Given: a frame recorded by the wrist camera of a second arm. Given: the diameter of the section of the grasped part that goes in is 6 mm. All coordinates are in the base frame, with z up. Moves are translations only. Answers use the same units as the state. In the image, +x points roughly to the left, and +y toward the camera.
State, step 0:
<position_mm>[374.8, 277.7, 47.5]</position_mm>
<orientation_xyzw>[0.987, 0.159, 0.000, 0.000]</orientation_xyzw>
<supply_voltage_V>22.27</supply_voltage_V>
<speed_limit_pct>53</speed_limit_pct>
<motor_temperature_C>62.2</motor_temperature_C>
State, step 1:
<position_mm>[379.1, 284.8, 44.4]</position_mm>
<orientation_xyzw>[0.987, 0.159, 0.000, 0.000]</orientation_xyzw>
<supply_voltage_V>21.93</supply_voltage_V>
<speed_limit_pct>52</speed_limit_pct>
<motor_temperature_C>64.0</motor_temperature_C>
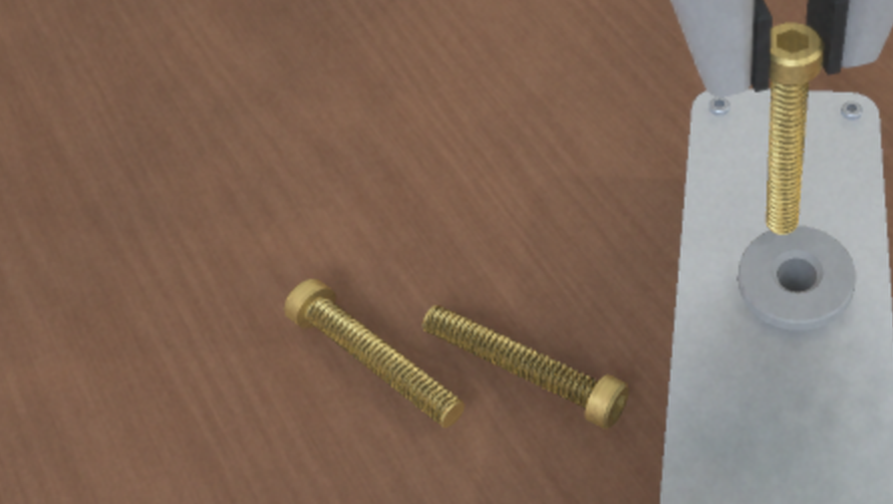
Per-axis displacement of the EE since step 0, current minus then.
[4.3, 7.1, -3.1]
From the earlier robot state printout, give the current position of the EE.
[379.1, 284.8, 44.4]
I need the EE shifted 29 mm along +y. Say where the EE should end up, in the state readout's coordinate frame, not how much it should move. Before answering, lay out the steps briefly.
Now at [379.1, 284.8, 44.4]
Move by [0.0, 29.0, 0.0]
x: 379.1 + 0.0 = 379.1
y: 284.8 + 29.0 = 313.8
z: 44.4 + 0.0 = 44.4
Answer: [379.1, 313.8, 44.4]
